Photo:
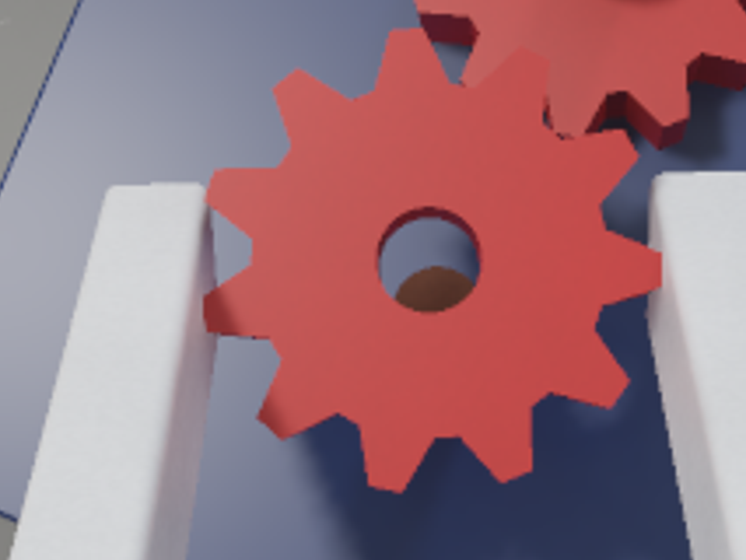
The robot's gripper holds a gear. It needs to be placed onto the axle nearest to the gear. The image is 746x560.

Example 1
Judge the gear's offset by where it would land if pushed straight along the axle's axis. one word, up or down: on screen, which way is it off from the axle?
up
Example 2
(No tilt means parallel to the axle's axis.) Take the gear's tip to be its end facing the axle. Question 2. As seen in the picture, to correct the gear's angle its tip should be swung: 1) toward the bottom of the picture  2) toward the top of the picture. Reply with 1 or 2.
1
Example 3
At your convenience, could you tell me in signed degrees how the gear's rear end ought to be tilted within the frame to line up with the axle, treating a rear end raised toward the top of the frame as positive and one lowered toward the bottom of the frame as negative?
+4.5°
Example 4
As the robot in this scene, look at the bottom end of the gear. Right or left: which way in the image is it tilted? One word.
left
